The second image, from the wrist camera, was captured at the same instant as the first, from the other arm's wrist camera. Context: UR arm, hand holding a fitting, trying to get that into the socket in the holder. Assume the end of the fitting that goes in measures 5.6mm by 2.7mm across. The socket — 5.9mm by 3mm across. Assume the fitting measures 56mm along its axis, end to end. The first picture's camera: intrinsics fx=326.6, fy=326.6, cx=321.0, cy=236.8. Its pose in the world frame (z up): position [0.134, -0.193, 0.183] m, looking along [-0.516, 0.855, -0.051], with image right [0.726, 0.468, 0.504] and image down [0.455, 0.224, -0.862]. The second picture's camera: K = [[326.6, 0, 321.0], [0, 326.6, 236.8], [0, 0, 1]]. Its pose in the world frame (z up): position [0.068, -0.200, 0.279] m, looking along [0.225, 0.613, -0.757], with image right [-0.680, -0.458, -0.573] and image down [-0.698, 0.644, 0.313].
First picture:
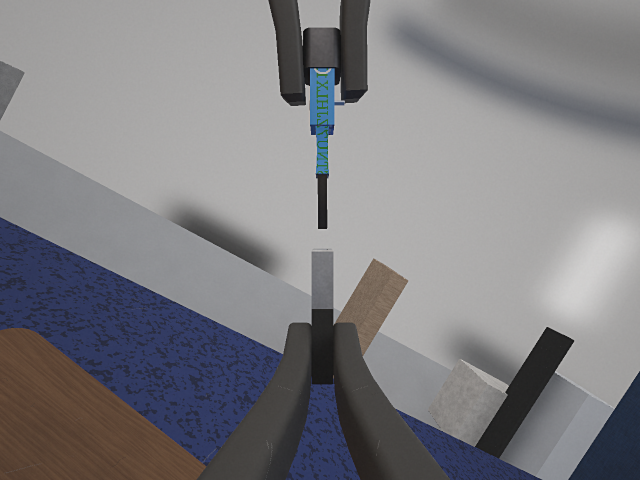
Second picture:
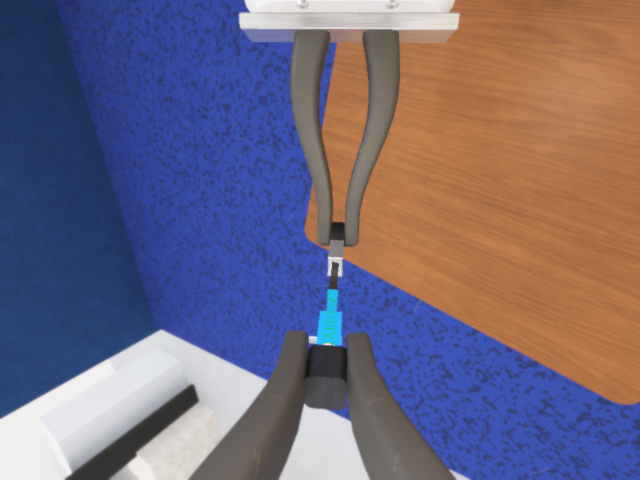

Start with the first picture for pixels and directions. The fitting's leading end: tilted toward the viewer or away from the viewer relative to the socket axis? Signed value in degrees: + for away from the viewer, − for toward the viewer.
0.1
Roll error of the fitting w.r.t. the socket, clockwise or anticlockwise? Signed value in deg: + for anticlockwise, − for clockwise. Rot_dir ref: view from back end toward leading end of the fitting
0.0
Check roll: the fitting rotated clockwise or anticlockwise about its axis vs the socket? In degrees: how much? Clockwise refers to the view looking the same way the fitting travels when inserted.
0.0°
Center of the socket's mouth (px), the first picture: (322, 249)
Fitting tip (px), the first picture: (322, 228)
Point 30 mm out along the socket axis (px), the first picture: (322, 148)
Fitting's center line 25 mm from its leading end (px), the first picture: (322, 144)
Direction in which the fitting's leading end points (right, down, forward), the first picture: [0.00, 1.00, 0.01]
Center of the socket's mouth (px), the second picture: (335, 267)
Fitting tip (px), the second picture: (334, 275)
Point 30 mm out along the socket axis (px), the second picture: (331, 313)
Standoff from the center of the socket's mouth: 6.0 mm
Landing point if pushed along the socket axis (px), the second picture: (335, 267)
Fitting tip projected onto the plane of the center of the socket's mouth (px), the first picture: (322, 249)
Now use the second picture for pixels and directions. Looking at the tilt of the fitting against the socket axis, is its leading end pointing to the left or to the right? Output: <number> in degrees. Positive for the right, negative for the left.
-0.2
